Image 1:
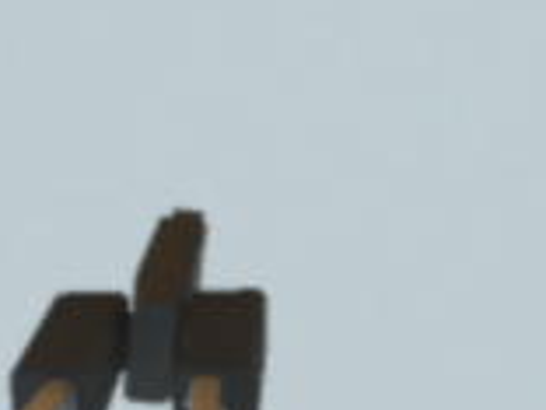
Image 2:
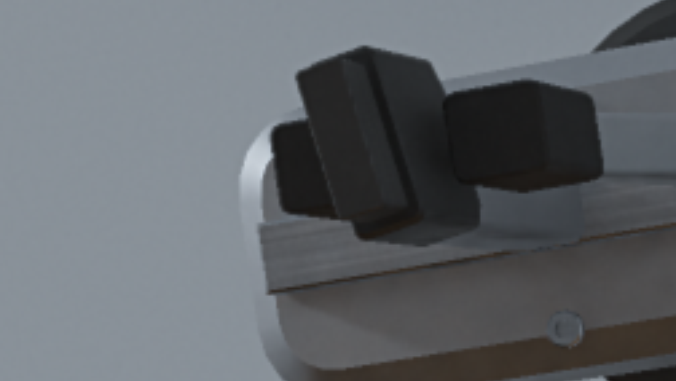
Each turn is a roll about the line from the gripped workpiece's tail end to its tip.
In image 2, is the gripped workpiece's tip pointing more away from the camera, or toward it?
toward
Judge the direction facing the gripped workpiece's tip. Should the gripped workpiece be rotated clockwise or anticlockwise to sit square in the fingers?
clockwise
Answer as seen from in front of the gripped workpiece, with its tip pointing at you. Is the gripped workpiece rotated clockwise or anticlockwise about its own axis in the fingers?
anticlockwise
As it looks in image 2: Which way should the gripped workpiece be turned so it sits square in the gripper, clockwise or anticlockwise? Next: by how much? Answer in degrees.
8.9 deg clockwise
